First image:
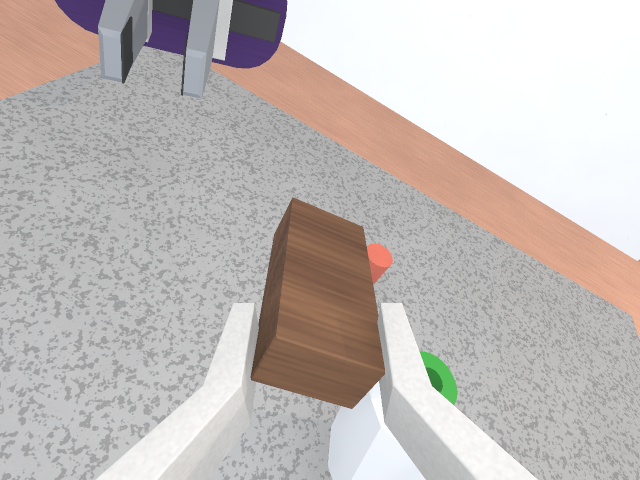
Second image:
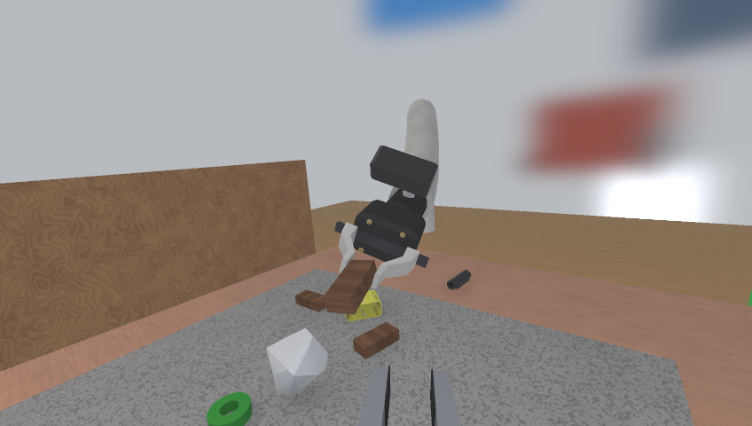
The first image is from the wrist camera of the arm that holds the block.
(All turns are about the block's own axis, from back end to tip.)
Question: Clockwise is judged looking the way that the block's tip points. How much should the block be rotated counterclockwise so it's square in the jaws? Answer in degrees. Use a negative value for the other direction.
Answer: 26
